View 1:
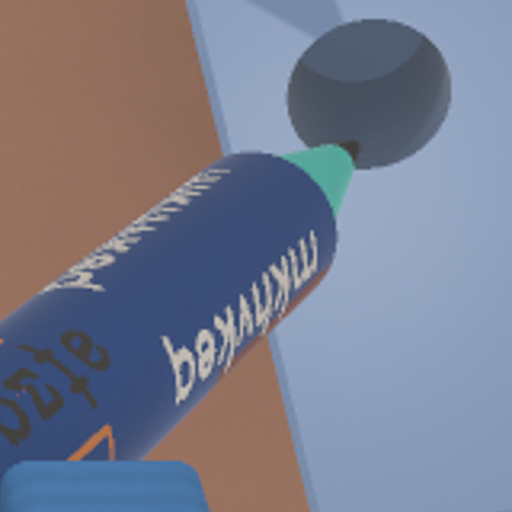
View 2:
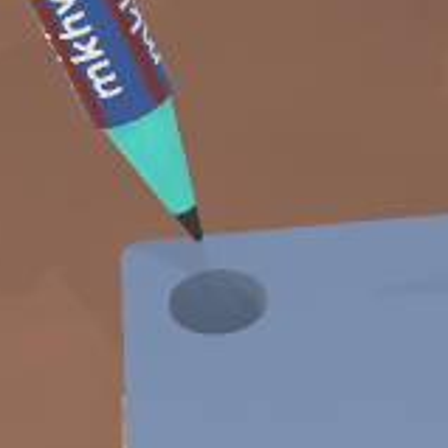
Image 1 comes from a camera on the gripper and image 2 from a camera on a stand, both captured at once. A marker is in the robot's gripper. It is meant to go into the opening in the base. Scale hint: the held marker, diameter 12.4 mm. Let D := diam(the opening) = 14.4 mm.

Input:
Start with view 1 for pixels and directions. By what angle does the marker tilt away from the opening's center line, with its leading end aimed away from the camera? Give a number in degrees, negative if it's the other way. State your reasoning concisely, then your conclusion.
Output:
Leading end at (353, 147)
50 mm back along its center line: (112, 355)
If it were straight, that would be at (388, 445)
The difference has a component of 97.2 px closer to the camera
At about 13.65 px/mm, that's 97.2 / 13.65 = 7.1 mm
Its back end leans asin(7.1 / 50) = 8° that way, so its leading end points farther from the camera
Answer: +8

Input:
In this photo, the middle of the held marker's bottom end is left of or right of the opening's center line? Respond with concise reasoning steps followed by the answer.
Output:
Leading end at (353, 147), opening at (368, 95)
Gap along the axis ≈ 11.7 mm
Pushed straight in, it lands at (347, 98)
Its miss has a component of 20.6 px left
Scale that way ≈ 11.53 px/mm
Offset = 20.6 / 11.53 = 1.8 mm
Answer: Left

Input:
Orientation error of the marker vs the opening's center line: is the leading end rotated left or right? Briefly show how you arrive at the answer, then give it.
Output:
Leading end at (353, 147)
50 mm back along its center line: (112, 355)
If it were straight, that would be at (388, 445)
The difference has a component of 261.9 px left
At about 15.95 px/mm, that's 261.9 / 15.95 = 16.4 mm
Its back end leans asin(16.4 / 50) = 19° that way, so its leading end points right
Answer: Right
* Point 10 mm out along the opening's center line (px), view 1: (374, 136)
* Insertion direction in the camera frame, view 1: [0.20, -0.48, 0.85]
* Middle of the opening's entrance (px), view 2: (217, 301)
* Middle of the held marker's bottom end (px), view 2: (199, 239)
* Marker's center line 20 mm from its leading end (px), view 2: (141, 122)
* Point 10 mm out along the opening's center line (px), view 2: (213, 248)
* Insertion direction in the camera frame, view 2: [0.11, 0.77, 0.63]
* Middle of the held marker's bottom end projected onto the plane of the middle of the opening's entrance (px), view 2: (205, 301)

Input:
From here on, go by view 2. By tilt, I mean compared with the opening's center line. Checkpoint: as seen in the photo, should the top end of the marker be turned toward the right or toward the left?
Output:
right

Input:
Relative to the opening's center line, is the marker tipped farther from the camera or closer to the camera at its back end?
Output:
Farther
